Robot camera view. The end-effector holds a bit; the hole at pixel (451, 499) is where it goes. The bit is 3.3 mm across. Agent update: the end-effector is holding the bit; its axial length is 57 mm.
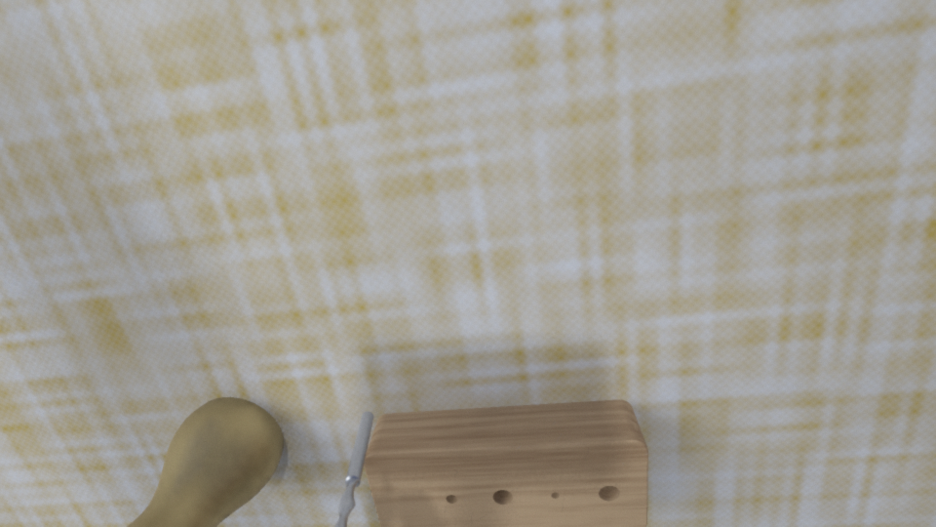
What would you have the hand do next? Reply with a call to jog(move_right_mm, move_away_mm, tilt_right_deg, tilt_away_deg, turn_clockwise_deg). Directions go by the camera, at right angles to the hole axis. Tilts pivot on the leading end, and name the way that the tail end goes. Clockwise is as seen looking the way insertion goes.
jog(28.4, 27.3, -6, 9, 0)
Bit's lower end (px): (367, 415)
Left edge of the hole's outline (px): (446, 498)
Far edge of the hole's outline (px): (450, 503)
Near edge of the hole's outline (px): (453, 495)
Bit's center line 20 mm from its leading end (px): (356, 465)
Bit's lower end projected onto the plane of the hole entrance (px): (371, 407)
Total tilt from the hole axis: 11°
